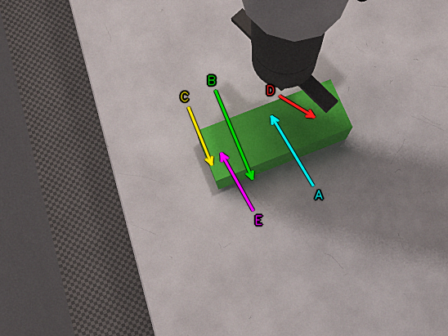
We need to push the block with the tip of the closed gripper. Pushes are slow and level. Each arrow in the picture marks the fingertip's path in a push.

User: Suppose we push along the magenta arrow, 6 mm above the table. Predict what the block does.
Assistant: It slides, and turns clockwise by about 30° (seen from above).

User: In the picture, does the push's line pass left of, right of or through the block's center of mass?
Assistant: Left of it

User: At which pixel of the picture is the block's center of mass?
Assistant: (273, 135)

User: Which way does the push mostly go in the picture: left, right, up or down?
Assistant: up
